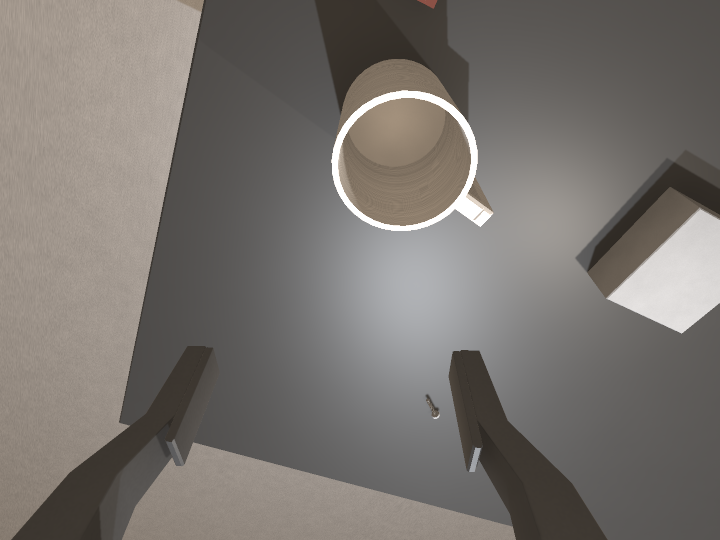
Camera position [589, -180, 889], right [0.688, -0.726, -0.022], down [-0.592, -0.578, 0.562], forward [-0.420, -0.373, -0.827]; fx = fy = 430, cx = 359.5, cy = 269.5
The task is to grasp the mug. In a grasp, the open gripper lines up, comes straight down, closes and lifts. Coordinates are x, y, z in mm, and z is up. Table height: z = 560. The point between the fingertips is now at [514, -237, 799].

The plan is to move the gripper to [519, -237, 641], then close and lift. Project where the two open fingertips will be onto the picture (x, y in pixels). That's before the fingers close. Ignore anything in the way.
[300, 159] and [416, 160]

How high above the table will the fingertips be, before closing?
81 mm

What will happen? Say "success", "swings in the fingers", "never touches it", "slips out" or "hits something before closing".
success

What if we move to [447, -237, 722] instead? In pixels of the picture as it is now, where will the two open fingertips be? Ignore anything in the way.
[190, 314] and [325, 316]

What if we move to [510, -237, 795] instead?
[214, 356] and [439, 359]
